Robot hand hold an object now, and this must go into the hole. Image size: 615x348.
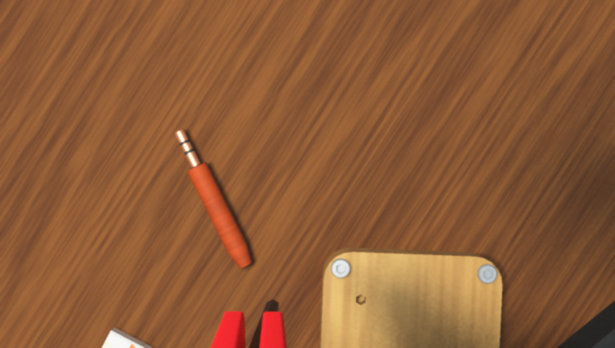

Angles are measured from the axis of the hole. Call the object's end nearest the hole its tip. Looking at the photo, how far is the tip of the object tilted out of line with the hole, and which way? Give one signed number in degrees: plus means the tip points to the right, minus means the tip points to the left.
3°
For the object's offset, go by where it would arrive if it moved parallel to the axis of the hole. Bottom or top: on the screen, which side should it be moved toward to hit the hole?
bottom
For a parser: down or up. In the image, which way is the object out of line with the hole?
up
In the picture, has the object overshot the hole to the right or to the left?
It has overshot to the left.
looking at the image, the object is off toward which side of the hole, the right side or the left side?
the left side
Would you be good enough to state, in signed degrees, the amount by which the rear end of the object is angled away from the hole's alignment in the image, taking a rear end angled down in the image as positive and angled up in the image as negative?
+3°
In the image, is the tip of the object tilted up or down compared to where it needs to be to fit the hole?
up
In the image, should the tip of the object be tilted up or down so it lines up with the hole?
down
